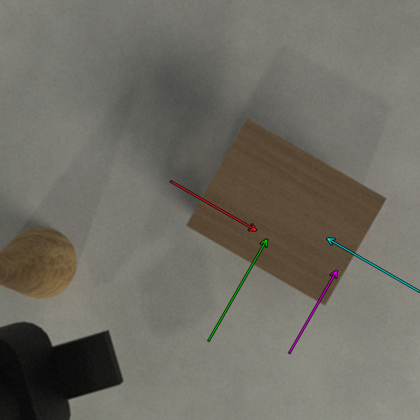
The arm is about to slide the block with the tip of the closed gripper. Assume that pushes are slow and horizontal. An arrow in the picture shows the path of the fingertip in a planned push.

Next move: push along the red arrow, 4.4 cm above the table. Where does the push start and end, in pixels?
From (171, 181) to (255, 230)

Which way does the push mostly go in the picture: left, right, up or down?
right

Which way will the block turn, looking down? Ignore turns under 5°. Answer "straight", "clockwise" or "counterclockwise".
counterclockwise
